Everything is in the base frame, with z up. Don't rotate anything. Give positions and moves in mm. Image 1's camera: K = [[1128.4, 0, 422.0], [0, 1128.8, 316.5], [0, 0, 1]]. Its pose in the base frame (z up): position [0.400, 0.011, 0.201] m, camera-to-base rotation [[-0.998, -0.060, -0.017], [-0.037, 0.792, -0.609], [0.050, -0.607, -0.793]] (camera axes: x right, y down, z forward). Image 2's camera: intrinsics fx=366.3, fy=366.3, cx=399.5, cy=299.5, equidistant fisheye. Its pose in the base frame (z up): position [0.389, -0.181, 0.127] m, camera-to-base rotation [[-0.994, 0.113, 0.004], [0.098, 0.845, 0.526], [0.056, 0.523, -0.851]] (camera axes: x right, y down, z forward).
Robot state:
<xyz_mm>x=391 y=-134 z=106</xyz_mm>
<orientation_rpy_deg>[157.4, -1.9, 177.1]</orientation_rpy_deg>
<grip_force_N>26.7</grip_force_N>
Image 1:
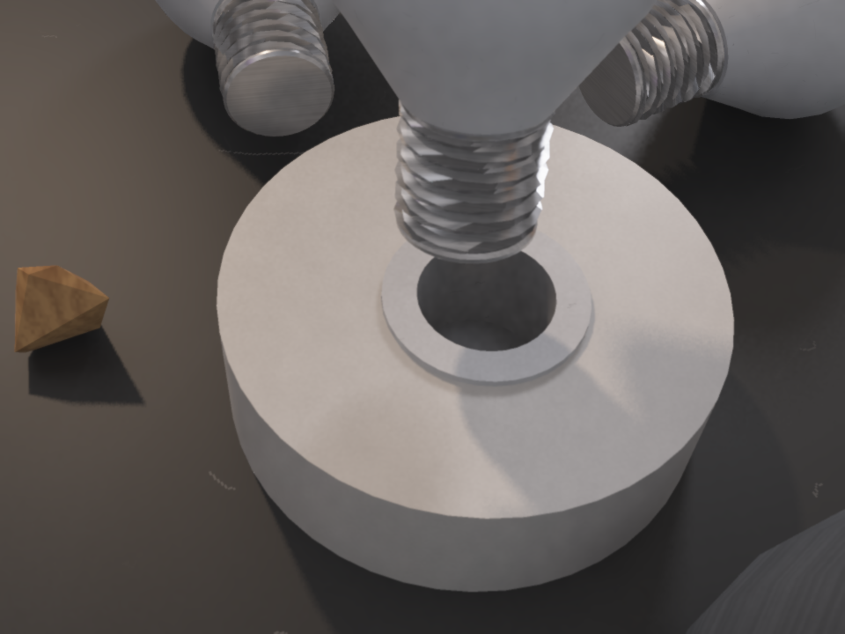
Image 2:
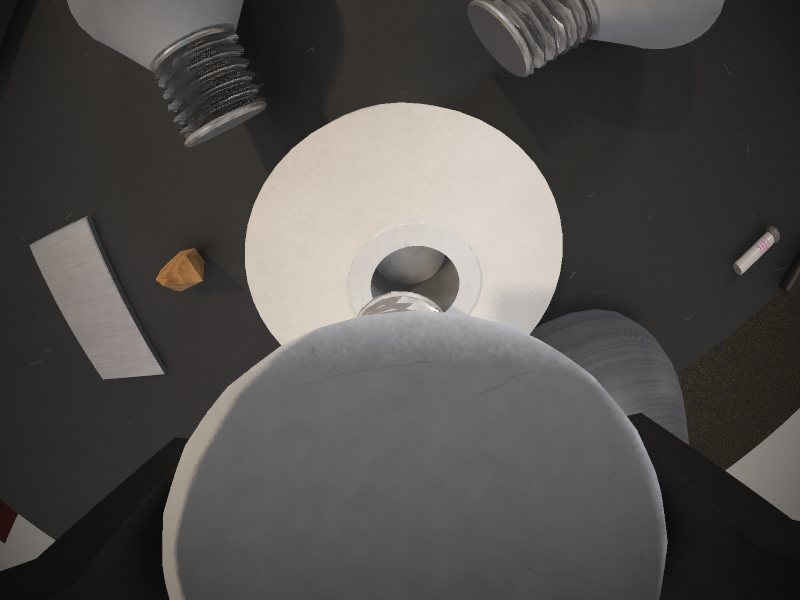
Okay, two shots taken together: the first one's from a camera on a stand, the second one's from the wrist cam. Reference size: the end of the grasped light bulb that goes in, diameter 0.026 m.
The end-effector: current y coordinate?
-134 mm

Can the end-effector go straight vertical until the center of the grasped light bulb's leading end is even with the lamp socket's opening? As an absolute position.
x=391 y=-134 z=84

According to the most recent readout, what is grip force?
26.7 N
